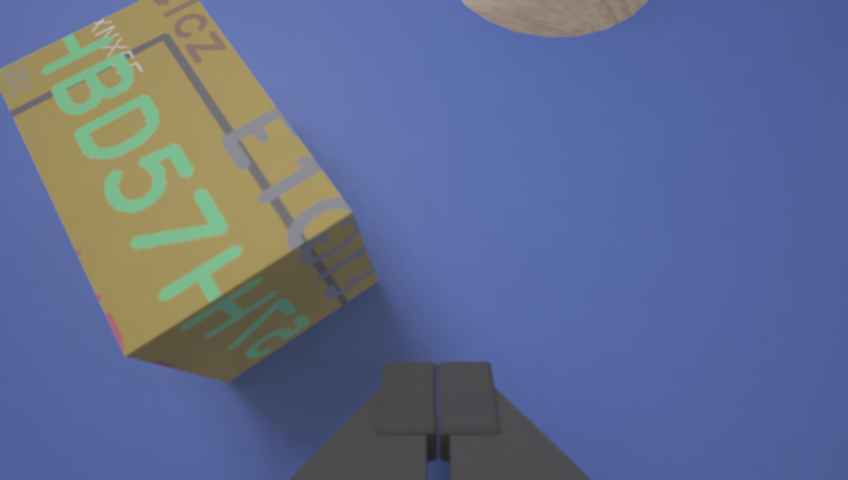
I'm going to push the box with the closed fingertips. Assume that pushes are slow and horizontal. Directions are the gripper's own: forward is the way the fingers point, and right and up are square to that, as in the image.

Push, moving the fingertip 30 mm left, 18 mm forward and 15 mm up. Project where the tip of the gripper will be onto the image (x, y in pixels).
(292, 258)

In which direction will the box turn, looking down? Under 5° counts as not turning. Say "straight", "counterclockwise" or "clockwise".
straight
